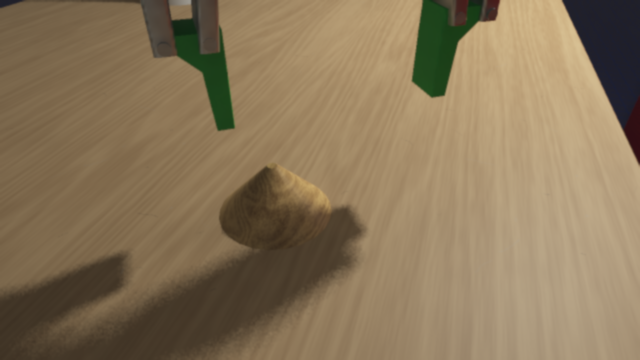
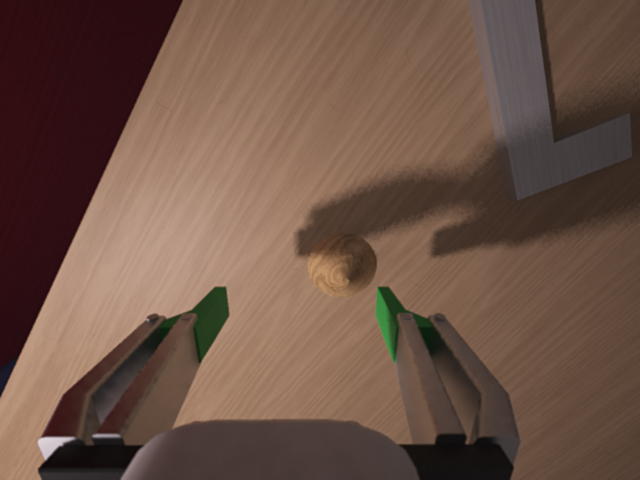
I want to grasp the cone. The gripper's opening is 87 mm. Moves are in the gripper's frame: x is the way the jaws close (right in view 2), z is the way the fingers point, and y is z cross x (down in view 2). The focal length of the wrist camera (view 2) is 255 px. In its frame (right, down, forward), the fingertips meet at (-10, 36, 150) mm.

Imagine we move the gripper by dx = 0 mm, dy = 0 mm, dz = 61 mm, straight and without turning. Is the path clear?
No

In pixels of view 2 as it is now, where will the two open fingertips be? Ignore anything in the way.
(253, 262) and (360, 262)

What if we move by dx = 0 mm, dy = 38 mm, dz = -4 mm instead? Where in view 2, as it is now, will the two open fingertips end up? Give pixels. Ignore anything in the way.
(232, 359) and (373, 358)

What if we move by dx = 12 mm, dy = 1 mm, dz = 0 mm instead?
(248, 302) and (396, 302)
